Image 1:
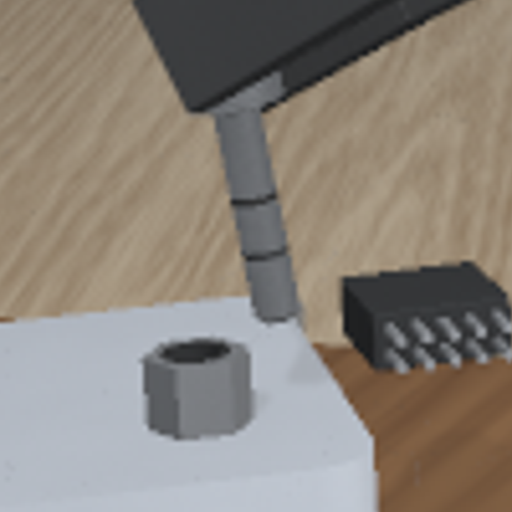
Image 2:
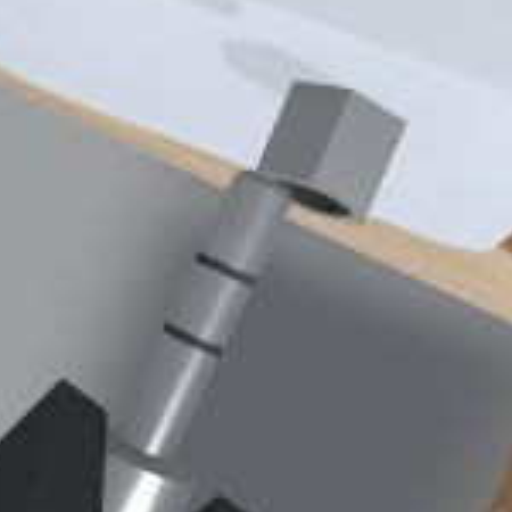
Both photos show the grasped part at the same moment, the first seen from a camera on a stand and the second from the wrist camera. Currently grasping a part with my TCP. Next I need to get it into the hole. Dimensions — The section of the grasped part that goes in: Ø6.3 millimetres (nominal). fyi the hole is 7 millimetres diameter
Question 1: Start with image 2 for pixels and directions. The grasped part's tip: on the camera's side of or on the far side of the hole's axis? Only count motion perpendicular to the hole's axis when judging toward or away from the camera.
Camera's side

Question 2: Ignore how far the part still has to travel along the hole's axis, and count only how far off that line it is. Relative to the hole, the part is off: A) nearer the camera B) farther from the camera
A

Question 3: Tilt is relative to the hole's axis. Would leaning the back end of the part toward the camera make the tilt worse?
No

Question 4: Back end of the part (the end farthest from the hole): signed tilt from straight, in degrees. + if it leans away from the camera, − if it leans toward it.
7.2°

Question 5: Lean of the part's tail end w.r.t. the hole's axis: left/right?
Left

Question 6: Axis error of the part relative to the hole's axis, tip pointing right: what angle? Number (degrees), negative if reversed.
+2.3
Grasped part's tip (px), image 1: [278, 318]
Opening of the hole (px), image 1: [195, 352]
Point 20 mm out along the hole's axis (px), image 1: [184, 206]
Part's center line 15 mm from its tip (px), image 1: [257, 211]
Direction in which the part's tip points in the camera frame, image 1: [0.19, 0.94, 0.28]
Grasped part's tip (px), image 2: [268, 178]
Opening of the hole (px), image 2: [310, 198]
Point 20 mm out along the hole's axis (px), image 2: [237, 369]
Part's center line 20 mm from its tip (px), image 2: [180, 365]
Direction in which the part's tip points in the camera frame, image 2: [0.41, -0.89, -0.21]
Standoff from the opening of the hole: 0.0022 m
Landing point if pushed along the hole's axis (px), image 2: [277, 156]
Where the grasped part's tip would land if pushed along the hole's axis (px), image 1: [280, 334]
